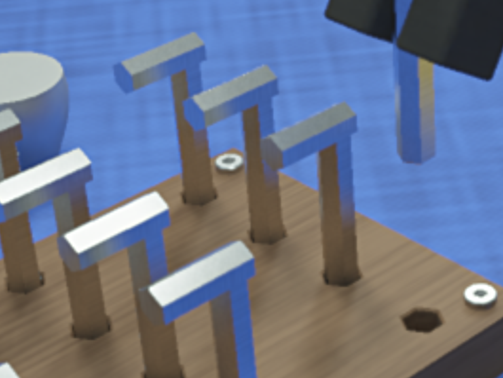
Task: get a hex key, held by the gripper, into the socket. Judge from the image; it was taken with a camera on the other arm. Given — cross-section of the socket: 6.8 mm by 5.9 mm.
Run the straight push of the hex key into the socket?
Yes. It's lined up and straight, so push it straight in.
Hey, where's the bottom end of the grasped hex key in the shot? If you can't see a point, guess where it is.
[416, 156]
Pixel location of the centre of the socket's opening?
[422, 319]
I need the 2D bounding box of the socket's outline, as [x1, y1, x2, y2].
[402, 308, 442, 331]
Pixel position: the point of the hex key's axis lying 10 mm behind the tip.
[414, 96]
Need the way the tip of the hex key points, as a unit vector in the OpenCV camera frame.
[0.03, 0.85, 0.53]
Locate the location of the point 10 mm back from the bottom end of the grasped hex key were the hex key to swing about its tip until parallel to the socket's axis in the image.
[414, 96]
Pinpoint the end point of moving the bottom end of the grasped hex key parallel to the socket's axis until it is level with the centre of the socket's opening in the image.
[421, 320]
